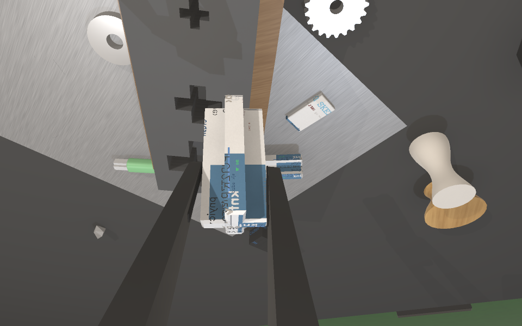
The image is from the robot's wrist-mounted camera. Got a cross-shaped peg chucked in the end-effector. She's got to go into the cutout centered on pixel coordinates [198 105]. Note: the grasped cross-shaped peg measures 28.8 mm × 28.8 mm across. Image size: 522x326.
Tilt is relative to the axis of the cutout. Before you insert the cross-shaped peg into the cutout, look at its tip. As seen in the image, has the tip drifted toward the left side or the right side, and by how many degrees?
The left side, 8 degrees
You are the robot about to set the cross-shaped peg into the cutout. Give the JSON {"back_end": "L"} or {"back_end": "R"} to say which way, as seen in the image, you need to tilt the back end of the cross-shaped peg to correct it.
{"back_end": "L"}
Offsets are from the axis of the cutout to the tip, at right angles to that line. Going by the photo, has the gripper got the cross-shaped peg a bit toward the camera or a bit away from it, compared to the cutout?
A bit toward the camera, 29.0 mm.
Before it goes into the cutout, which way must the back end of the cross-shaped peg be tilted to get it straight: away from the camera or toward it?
The back end must be tilted 13° toward the camera.
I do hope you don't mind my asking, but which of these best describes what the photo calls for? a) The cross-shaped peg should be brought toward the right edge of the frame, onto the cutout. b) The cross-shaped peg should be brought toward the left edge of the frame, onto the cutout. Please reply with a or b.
b
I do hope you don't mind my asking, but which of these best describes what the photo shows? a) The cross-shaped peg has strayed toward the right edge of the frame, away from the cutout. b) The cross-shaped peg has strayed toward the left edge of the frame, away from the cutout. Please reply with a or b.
a
